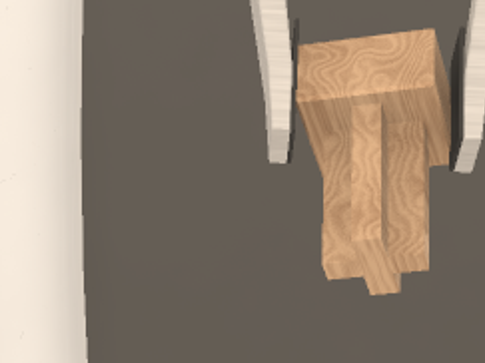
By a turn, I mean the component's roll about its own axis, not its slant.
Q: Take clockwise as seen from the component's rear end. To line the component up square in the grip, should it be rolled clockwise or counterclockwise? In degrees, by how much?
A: counterclockwise, 16°
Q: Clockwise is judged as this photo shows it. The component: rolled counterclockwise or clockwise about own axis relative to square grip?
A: counterclockwise
